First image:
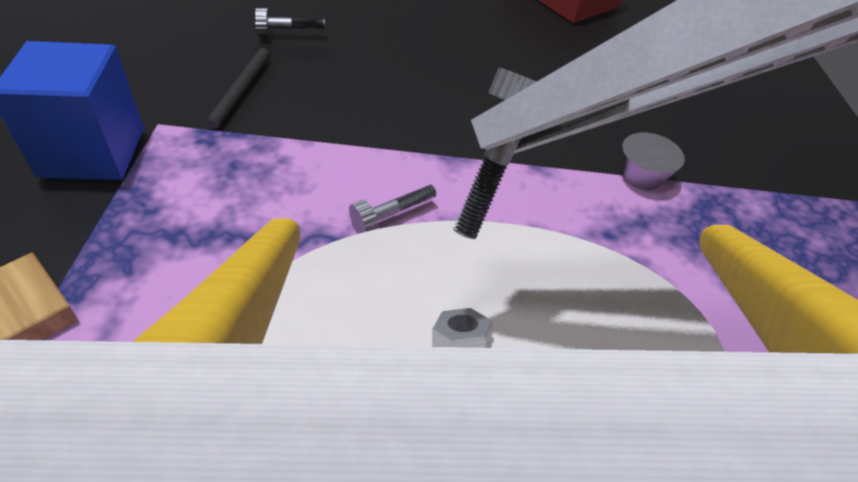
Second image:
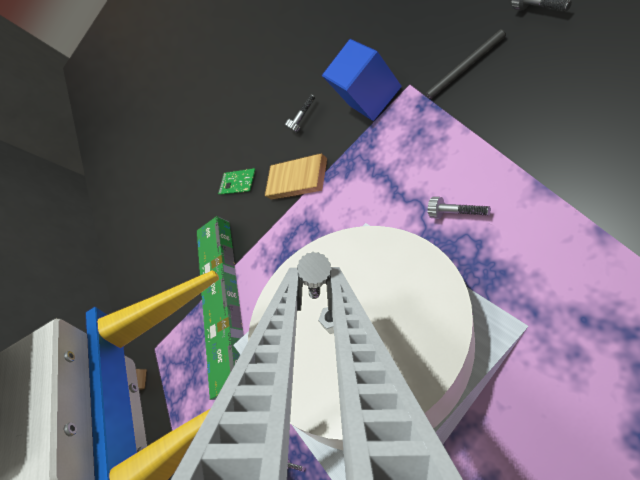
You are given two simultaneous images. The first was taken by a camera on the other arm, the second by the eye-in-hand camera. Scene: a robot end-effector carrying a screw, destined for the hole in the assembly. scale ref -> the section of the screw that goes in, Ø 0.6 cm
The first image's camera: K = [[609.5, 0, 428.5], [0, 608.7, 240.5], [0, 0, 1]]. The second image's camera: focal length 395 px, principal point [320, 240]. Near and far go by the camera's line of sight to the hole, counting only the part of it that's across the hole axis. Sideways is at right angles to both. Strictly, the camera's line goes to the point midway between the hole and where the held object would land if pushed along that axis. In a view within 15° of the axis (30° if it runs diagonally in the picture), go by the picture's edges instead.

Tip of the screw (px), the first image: [464, 234]
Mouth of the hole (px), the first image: [462, 323]
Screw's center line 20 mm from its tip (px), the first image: [500, 151]
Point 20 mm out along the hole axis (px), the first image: [464, 251]
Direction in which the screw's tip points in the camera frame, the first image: [-0.37, 0.89, 0.26]
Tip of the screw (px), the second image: [314, 293]
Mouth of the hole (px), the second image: [330, 316]
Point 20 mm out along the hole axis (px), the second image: [318, 298]
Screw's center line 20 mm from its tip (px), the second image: [314, 280]
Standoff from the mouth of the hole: 24.6 mm
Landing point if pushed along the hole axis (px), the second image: [329, 316]
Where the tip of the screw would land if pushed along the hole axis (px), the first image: [462, 324]

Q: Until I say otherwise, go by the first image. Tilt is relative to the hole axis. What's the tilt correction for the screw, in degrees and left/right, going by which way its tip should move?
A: 21° right

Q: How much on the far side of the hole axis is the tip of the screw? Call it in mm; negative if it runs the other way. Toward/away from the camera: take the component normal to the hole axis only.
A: -0.5

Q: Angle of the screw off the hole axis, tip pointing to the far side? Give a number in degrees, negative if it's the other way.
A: -12
